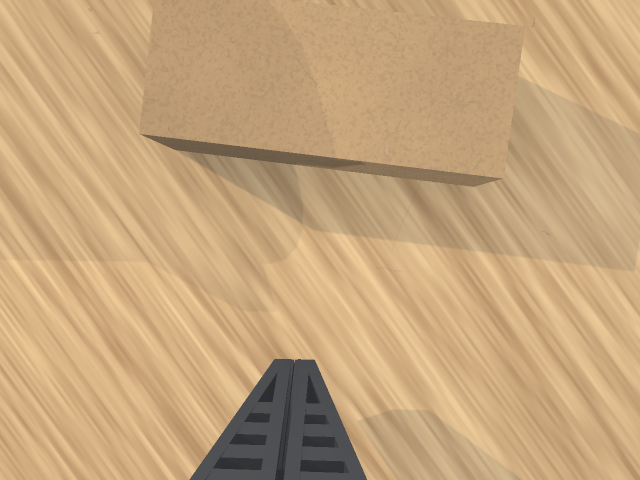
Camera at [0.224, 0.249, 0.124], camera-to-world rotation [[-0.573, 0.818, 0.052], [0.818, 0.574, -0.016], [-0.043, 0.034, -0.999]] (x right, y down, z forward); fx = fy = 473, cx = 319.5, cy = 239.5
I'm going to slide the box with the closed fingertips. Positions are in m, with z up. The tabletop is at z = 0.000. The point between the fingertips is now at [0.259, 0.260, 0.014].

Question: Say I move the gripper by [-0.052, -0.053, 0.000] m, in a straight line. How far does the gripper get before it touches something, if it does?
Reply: About 0.048 m
